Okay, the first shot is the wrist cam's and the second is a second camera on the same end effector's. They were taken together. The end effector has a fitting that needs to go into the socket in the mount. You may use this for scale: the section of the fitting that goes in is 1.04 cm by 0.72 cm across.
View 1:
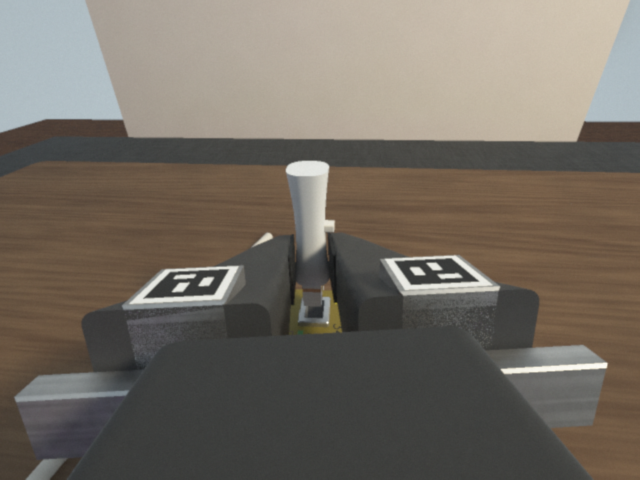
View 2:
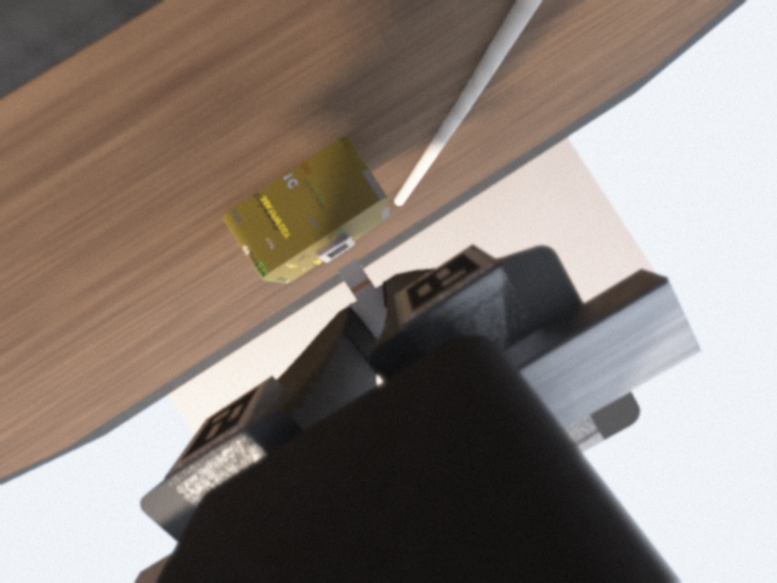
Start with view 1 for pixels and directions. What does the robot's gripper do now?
It's lined up and straight, so push it straight in.
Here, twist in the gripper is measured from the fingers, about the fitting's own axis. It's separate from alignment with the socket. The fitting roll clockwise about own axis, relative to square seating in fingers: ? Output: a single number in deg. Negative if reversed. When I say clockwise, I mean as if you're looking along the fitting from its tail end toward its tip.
7
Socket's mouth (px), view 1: (314, 308)
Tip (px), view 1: (313, 297)
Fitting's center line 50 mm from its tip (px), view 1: (308, 183)
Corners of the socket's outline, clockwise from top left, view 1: (306, 299), (324, 299), (323, 318), (303, 317)
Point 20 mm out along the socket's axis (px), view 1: (313, 270)
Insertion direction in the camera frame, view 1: [0.02, 0.85, 0.53]
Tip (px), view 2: (348, 265)
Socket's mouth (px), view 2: (338, 251)
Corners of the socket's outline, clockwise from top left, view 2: (325, 255), (345, 242), (349, 246), (331, 258)
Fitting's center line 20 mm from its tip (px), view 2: (380, 315)
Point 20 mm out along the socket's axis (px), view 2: (370, 300)
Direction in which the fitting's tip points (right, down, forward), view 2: [-0.55, -0.84, 0.01]
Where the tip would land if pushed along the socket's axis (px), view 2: (338, 250)
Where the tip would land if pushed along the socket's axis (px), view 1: (314, 308)
